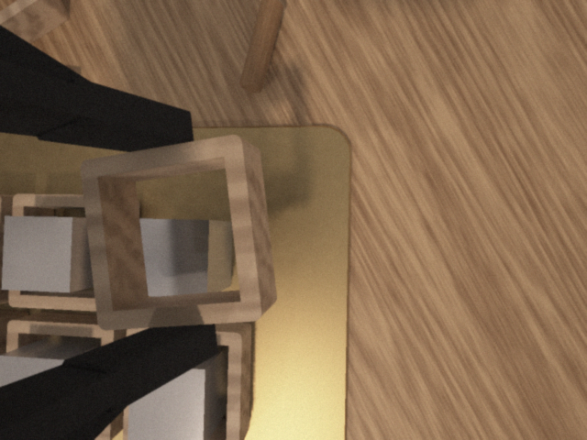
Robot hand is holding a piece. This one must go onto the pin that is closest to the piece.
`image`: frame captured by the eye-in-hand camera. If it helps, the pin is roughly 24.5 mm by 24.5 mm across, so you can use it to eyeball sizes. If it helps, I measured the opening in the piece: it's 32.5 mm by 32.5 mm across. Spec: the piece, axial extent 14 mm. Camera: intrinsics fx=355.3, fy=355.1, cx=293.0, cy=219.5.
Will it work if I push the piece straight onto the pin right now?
No. Swing the piece's back end 2 degrees up in the image and 5 degrees closer to the camera, pivoting on its leading end. Twist it 8 degrees clockwise, as seen from its back end. Shift the piece 6.4 mm down in the image and 14.6 mm farther from the camera. Then push it straight on.
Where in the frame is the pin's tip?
(170, 258)
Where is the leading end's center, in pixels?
(195, 233)
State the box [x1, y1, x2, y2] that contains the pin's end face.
[132, 218, 209, 298]
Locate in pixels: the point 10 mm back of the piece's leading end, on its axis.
(176, 235)
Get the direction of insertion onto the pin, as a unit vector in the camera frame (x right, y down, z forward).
[0.11, 0.03, 0.99]
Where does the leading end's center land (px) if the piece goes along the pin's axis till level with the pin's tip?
(213, 232)
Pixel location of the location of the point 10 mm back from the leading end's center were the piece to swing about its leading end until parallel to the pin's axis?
(179, 233)
